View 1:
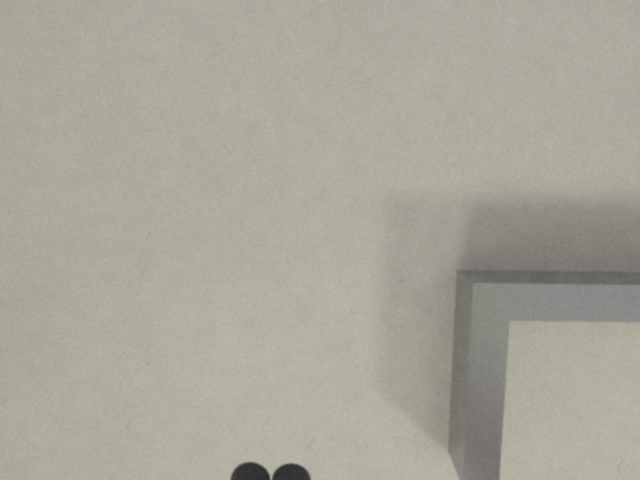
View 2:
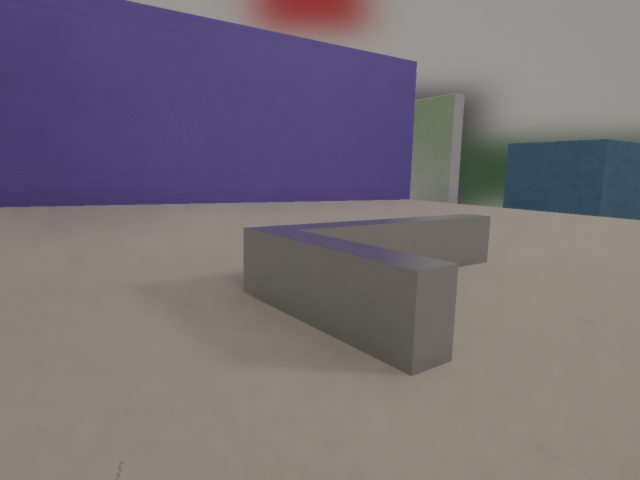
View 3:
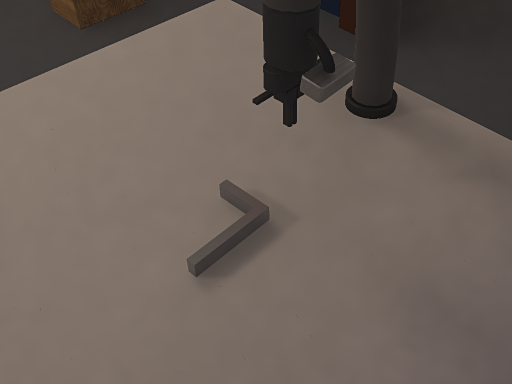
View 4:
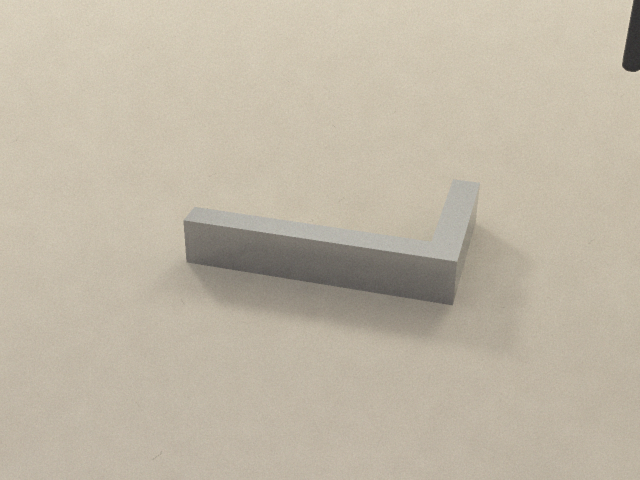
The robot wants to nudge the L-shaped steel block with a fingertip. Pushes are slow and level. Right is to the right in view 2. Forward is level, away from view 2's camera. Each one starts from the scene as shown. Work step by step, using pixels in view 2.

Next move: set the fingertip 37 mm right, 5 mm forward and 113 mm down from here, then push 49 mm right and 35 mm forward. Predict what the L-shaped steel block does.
Center of mass: (376, 257)
Path: (194, 313) to (363, 284)
Looking along the push, its line passes 21 mm right of the center of mass.
Pushing on the right turns it counterclockwise.
Answer: It slides, and turns counterclockwise by about 10° (seen from above).

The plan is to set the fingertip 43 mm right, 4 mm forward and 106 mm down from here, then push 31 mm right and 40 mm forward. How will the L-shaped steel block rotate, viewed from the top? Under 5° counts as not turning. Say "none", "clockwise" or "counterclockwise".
Center of mass: (376, 257)
Path: (213, 286) to (328, 259)
The line of the push goes through the center of mass.
That leaves almost no lever to turn it.
Answer: none
